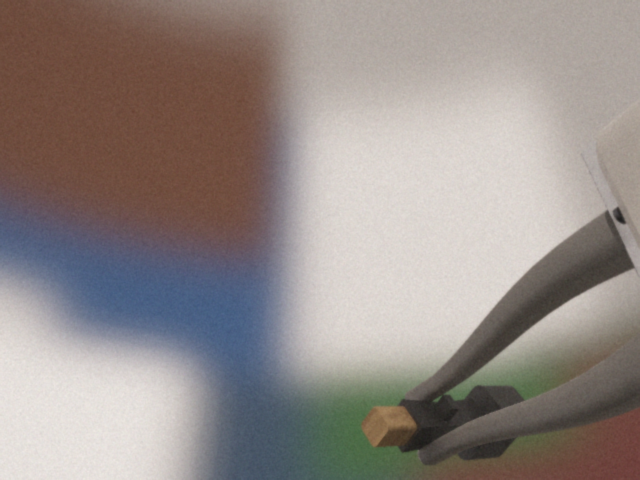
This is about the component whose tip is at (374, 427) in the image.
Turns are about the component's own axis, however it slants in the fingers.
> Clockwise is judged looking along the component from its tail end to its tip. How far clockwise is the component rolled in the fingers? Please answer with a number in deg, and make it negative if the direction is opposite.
+21

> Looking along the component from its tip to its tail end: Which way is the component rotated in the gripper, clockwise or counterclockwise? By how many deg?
counterclockwise, 21°

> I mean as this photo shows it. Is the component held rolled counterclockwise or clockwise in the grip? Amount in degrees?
counterclockwise, 21°

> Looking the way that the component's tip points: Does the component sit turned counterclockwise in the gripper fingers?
no
